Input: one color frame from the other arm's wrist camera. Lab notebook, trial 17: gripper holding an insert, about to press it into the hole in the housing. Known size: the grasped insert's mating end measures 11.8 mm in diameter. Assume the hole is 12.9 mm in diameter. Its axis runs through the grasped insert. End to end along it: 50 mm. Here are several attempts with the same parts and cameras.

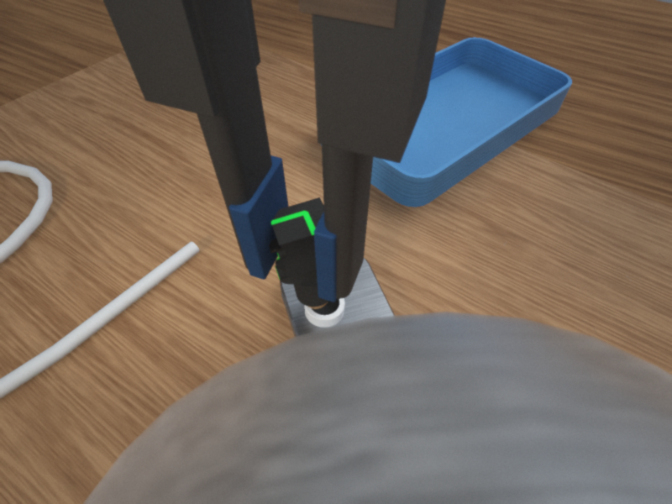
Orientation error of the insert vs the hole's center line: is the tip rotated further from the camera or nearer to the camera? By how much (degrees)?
Nearer, 1°
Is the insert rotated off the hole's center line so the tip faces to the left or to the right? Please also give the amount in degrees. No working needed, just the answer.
Right, 6°

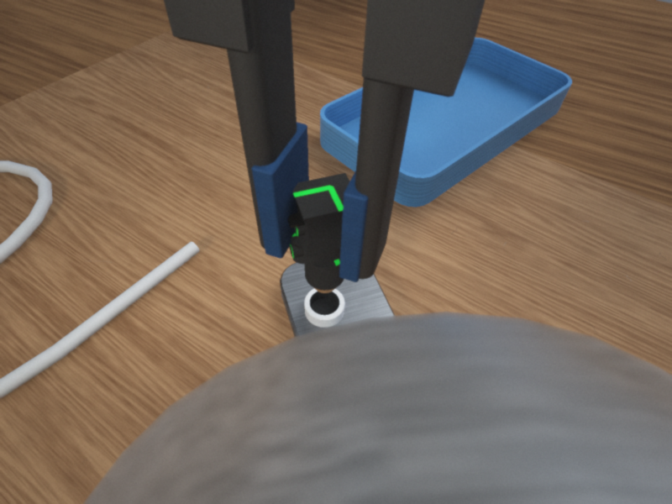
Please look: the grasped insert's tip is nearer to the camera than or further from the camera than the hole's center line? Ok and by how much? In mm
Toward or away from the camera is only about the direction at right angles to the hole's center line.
Further, 0.1 mm
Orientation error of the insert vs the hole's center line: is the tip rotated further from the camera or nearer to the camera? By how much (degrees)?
0°
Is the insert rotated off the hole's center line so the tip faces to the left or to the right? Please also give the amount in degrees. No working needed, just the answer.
0°

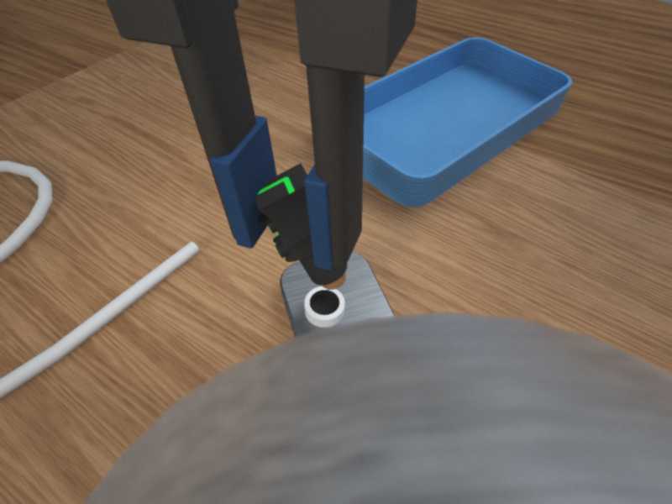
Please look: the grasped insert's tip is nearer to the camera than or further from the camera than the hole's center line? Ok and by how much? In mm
Further, 0.6 mm
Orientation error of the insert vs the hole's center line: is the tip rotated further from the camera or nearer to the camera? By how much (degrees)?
Nearer, 9°
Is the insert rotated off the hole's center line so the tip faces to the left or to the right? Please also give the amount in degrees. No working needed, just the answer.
Right, 24°

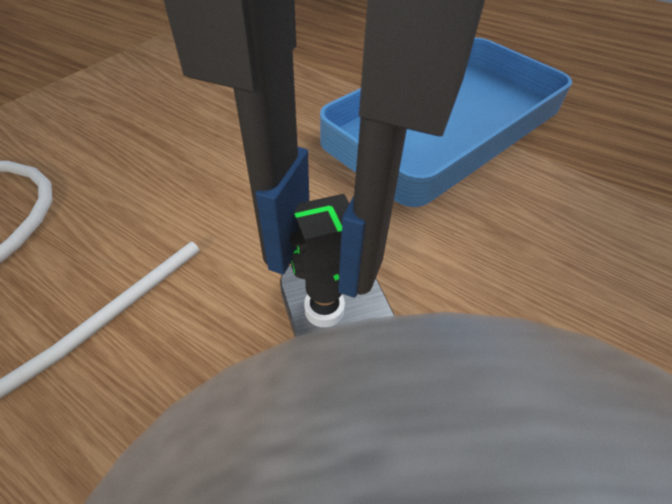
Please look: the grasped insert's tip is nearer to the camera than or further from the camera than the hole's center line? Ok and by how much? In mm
0.0 mm
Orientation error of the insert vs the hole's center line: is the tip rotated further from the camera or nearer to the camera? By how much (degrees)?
0°
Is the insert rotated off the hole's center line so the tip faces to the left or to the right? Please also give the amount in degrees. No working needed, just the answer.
0°

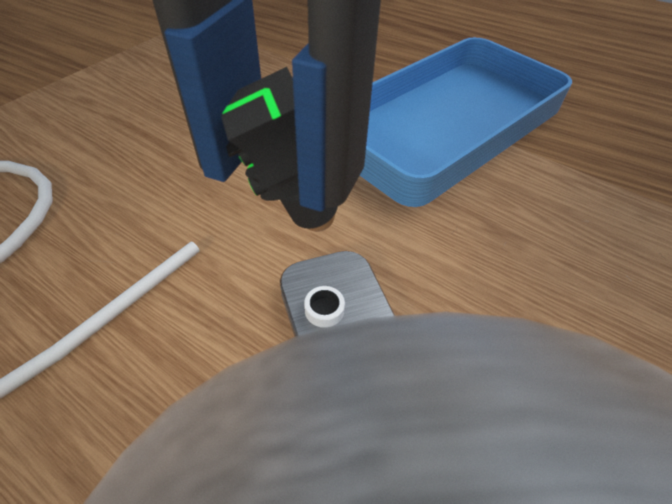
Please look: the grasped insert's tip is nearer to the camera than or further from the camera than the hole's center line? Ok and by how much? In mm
Nearer, 2.3 mm
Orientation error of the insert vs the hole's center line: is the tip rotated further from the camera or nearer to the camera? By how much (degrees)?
Further, 8°
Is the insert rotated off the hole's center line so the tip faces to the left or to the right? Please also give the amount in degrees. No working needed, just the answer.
Right, 17°

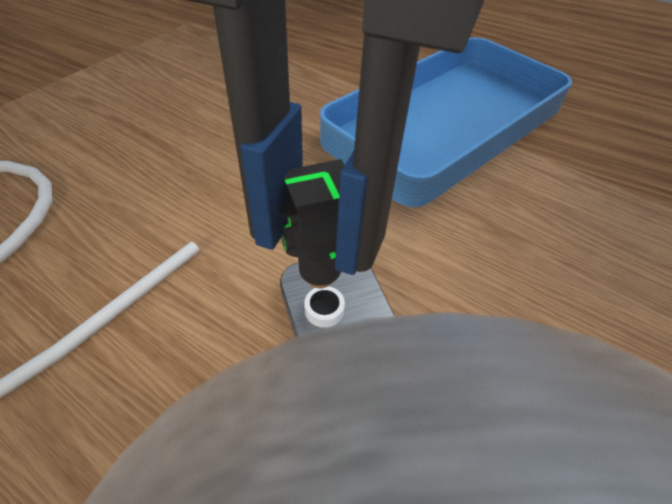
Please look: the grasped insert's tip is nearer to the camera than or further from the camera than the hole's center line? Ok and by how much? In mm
Nearer, 4.2 mm
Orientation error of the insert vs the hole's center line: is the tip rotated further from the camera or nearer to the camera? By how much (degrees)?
0°
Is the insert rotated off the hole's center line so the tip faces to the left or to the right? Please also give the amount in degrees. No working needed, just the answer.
0°

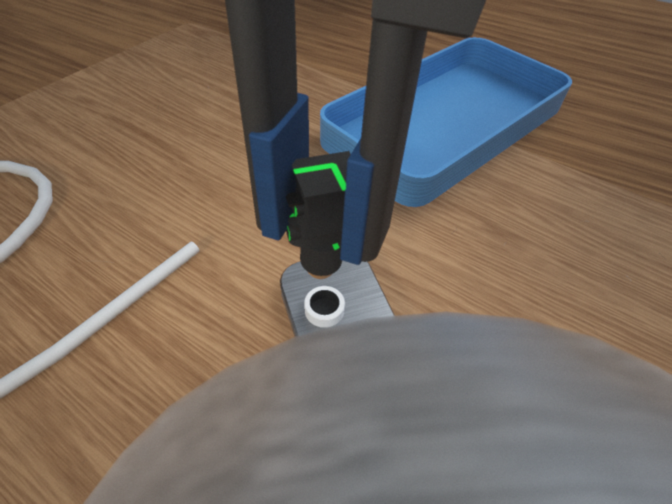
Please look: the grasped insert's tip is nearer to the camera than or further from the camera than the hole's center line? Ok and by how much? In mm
Nearer, 0.4 mm
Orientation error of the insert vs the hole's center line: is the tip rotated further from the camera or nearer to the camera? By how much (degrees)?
Further, 1°
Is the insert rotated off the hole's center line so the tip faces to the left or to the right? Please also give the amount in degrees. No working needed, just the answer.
Left, 3°

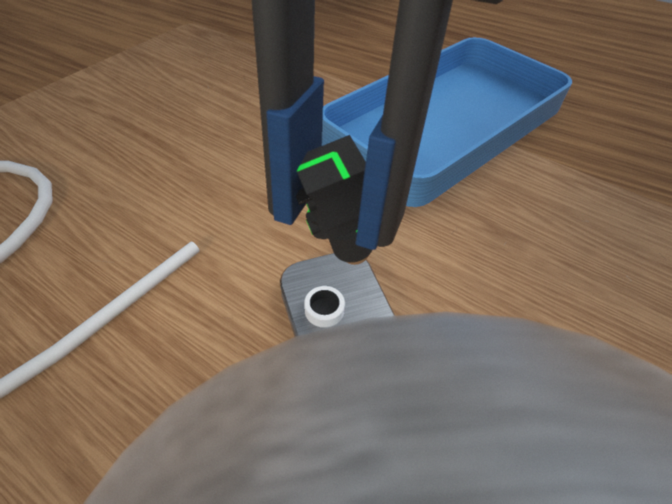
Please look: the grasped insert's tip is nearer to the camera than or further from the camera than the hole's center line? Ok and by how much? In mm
Further, 4.4 mm
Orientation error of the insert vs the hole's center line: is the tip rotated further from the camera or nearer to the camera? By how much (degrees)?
Further, 6°
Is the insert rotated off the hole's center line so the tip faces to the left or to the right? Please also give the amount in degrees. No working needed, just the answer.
Right, 13°
